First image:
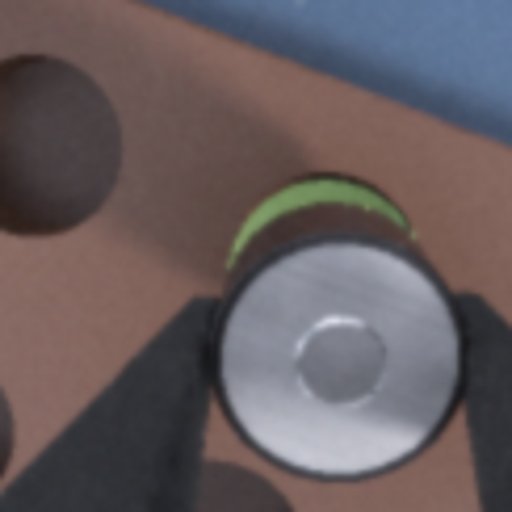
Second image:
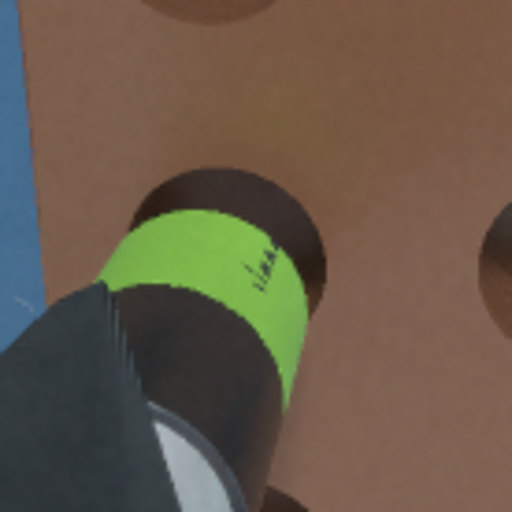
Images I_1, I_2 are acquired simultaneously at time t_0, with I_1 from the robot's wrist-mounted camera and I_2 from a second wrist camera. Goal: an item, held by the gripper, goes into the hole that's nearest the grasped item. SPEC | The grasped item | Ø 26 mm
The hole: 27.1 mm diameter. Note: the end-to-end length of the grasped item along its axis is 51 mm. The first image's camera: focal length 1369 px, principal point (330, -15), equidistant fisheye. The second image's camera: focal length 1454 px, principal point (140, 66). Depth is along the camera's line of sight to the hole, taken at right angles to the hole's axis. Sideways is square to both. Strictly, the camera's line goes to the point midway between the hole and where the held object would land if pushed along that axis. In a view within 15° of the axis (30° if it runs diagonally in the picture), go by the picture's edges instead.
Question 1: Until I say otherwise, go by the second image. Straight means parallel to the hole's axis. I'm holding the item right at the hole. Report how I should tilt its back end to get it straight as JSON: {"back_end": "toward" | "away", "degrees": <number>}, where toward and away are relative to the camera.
{"back_end": "away", "degrees": 3}
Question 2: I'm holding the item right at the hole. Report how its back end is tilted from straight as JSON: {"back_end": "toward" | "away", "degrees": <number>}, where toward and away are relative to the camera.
{"back_end": "toward", "degrees": 3}
